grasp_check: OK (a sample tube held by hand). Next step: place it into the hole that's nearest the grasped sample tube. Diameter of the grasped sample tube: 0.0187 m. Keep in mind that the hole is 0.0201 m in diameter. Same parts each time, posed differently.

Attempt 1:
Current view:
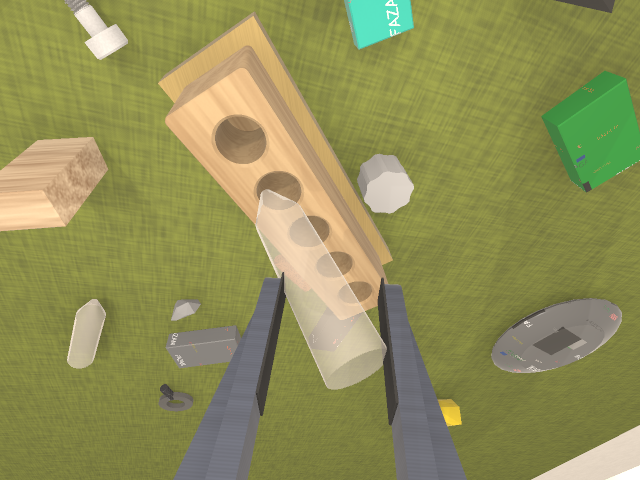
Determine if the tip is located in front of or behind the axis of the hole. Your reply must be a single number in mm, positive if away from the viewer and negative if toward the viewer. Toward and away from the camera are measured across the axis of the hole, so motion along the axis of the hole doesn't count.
-7.1

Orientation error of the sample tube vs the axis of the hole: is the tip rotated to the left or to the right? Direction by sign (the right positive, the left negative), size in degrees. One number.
-18
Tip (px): (266, 194)
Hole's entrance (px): (279, 193)
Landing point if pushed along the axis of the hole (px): (266, 178)
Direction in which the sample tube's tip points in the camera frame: [-0.40, -0.67, 0.62]

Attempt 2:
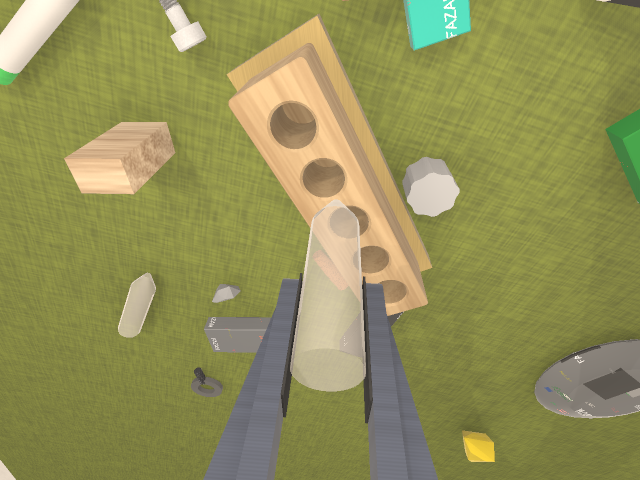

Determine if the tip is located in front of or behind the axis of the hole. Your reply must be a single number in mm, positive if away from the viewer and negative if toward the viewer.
1.0

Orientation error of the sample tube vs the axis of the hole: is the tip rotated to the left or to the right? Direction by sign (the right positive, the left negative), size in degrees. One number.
0
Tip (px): (336, 204)
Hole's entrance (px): (323, 180)
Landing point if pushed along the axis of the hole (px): (337, 183)
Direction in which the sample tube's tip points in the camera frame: [0.07, -0.61, 0.79]
